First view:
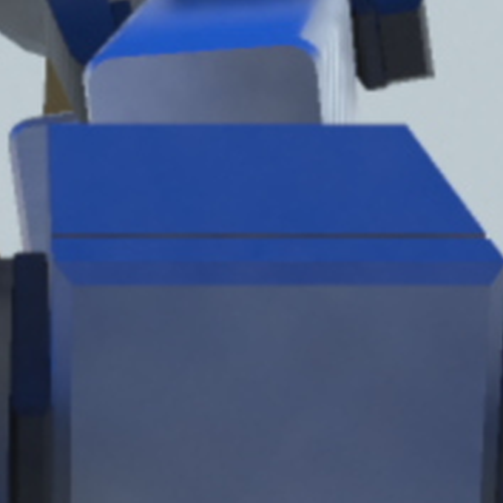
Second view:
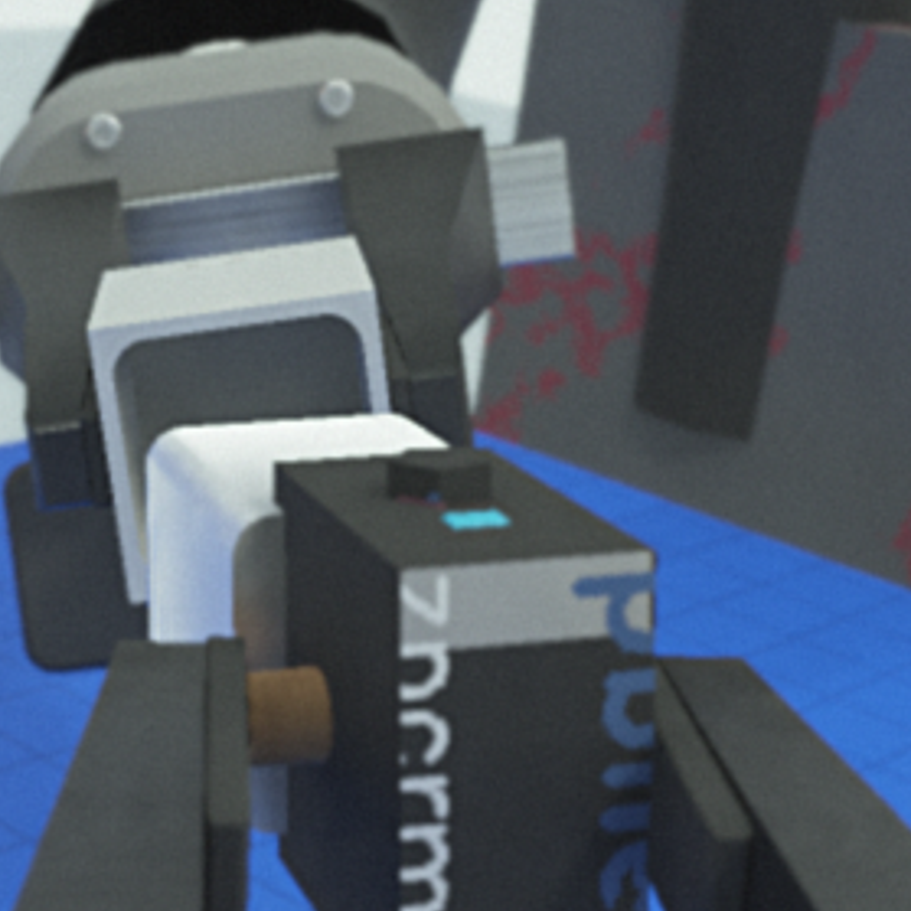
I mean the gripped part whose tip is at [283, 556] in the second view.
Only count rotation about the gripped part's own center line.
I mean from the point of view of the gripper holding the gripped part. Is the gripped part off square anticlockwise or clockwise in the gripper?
Anticlockwise
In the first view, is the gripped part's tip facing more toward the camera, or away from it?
Toward
